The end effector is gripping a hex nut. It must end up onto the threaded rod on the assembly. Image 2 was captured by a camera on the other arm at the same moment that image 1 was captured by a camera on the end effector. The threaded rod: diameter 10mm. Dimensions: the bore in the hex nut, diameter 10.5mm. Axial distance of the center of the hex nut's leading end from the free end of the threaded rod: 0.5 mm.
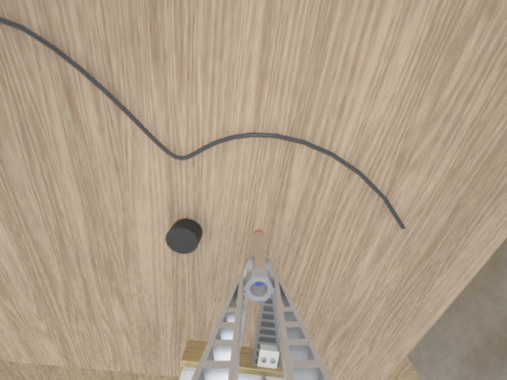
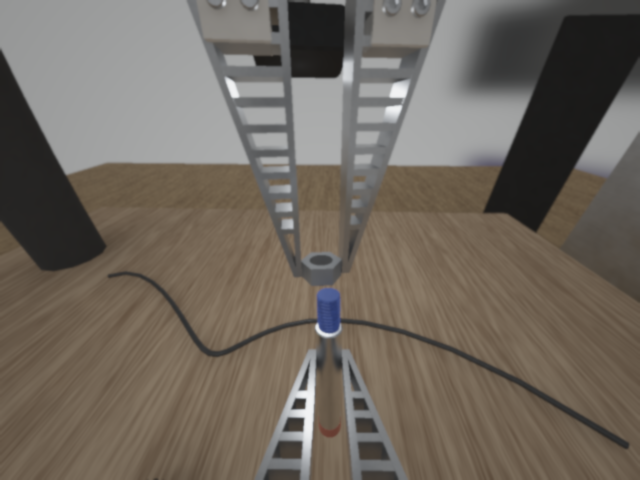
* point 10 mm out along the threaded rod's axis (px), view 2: (328, 273)
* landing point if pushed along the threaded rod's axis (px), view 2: (321, 277)

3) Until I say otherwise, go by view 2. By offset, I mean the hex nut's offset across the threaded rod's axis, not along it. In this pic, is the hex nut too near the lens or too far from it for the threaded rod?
Too far

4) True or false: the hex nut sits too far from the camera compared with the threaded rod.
True
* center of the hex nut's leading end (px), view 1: (258, 279)
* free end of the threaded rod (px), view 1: (260, 296)
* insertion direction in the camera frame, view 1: [0.01, -0.22, 0.98]
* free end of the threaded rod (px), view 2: (328, 294)

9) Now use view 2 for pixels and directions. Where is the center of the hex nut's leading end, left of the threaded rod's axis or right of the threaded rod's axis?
left

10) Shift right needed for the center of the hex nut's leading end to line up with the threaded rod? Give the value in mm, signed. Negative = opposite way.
2.9

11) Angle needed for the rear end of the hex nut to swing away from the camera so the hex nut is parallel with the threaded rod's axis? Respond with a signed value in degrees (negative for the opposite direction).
0
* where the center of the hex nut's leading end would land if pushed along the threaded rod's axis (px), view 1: (258, 278)
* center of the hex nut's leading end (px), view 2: (321, 276)

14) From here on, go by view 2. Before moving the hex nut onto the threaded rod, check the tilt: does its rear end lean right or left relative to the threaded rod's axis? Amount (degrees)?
0 deg

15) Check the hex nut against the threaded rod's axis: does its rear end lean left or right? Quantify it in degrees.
0 deg

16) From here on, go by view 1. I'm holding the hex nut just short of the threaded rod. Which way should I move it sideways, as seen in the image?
Right.
